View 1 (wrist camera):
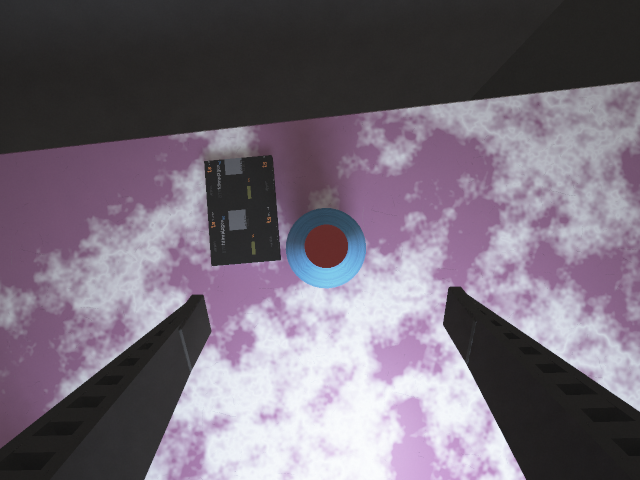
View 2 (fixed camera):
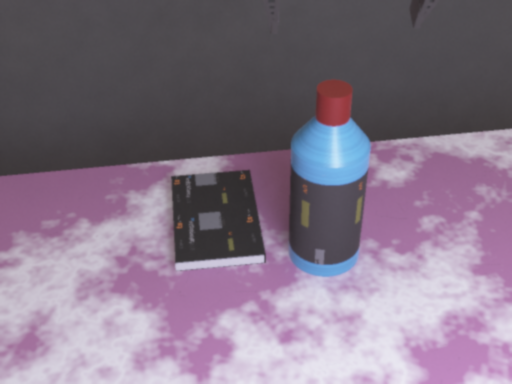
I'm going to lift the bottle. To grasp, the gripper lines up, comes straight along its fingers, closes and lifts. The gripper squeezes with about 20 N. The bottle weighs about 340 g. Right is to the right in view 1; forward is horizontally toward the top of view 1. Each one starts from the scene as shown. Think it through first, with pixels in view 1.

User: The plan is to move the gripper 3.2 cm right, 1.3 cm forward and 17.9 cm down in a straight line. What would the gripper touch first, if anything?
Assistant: Path of the gripper's tip: [326, 309] to [357, 262]
Height above the table: 24.8 cm to 6.9 cm
After 12.6 cm, a finger hits the bottle at [293, 263].
Answer: The bottle

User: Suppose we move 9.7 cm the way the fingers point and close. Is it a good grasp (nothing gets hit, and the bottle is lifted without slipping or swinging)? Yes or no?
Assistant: Open fingertips: [256, 229] and [390, 224]
Their height above the table: 16.0 cm
Way in: clear.
The fingers overlap it by 2.3 cm from their tips.
Width at the pads: 2.7 cm
Once gripped, the pads press on it head-on.
Weight: about 340 g
Center of mass: [325, 248]
The pads can hold that.
Answer: Yes
